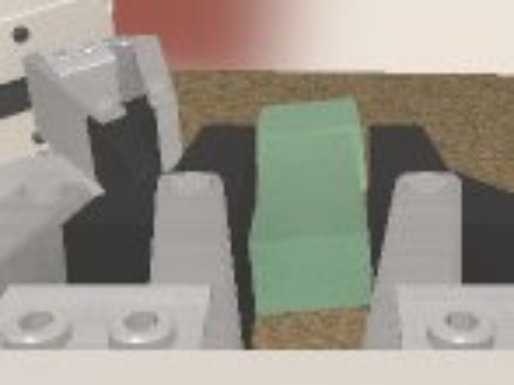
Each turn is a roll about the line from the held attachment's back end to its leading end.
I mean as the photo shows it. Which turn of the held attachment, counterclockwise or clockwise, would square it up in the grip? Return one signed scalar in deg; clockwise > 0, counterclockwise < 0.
+5
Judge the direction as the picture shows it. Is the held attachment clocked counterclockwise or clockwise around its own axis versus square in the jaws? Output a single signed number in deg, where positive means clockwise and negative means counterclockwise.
-5
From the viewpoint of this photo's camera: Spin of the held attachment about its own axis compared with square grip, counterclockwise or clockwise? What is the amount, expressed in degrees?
Counterclockwise, 5 degrees
